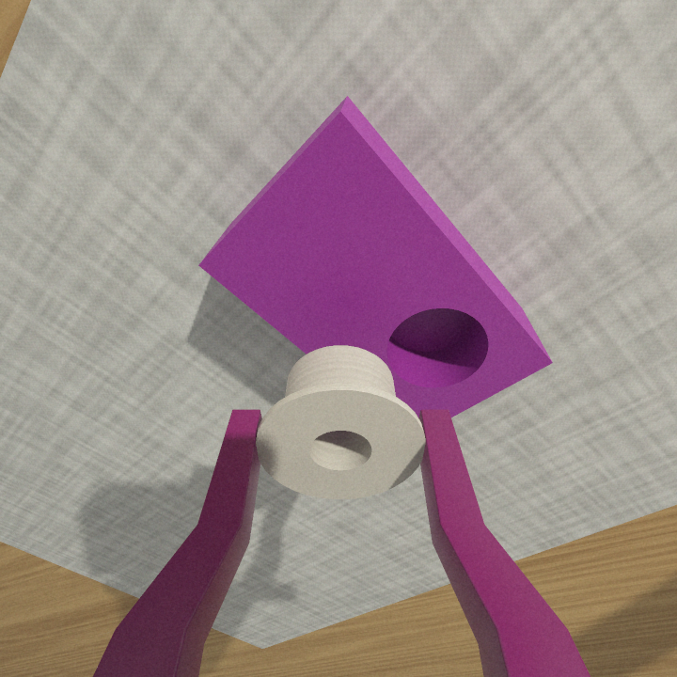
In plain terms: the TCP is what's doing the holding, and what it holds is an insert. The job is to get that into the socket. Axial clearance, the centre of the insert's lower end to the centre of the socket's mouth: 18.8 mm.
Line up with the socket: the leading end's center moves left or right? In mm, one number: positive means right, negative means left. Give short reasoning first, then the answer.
Leading end at [340, 387], socket at [436, 350]
Gap along the axis ≈ 18.8 mm
Pushed straight in, it lands at [344, 346]
Its miss has a component of 92.5 px left
Scale that way ≈ 3.26 px/mm
Offset = 92.5 / 3.26 = 28.4 mm
Answer: 28.4

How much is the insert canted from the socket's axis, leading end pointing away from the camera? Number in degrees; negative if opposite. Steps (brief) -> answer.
If it were straight, the insert would be seen about 42° from end-on
It's seen about 43° from end-on
Its rear end leans 43 - 42 = 1° away from the camera, so its leading end points towards the camera
Answer: -1

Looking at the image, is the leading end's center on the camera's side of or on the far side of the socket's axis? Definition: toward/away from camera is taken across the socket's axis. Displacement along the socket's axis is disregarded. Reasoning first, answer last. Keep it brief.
Leading end at [340, 387], socket at [436, 350]
Gap along the axis ≈ 18.8 mm
Pushed straight in, it lands at [344, 346]
Its miss has a component of 9.6 px towards the camera
Scale that way ≈ 2.59 px/mm
Offset = 9.6 / 2.59 = 3.7 mm
Answer: Camera's side

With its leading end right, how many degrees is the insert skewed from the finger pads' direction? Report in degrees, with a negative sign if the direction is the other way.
0

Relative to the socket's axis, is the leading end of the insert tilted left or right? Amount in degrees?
4° left

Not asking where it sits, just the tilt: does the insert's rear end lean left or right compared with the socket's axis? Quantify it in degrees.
4° right
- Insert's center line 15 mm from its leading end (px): [340, 429]
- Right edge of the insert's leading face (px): [393, 382]
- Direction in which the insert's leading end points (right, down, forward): [0.00, -0.60, 0.80]
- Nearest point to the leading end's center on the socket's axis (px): [445, 392]
